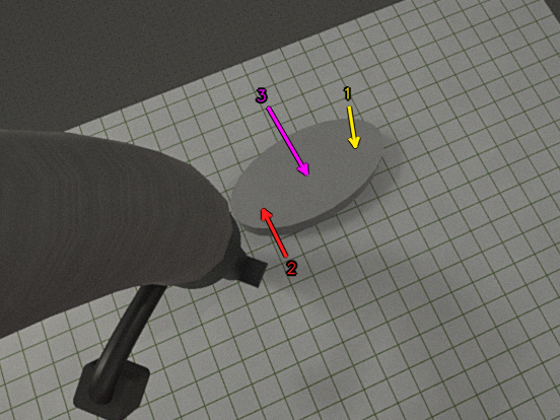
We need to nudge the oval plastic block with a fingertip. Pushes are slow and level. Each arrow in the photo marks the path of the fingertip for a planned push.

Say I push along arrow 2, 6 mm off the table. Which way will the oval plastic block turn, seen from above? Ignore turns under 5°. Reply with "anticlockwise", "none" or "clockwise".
clockwise
